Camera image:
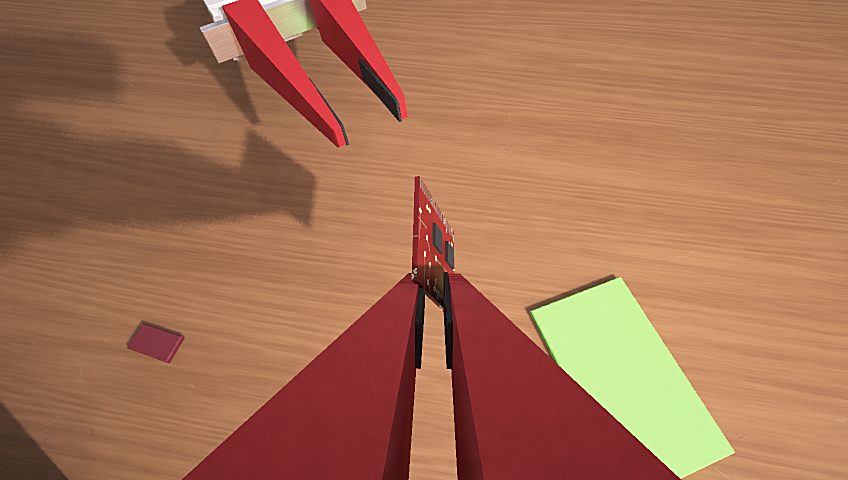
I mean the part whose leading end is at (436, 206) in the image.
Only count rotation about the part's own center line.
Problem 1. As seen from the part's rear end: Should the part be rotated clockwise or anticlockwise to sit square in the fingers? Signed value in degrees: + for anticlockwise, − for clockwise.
-18

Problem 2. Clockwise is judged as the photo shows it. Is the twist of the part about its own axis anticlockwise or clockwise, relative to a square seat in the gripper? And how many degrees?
18 degrees anticlockwise

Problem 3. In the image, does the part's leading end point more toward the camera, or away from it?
away

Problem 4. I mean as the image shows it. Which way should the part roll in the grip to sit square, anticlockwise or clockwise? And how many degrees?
18 degrees clockwise

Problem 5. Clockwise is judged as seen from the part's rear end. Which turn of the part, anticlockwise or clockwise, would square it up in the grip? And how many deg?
18 degrees clockwise
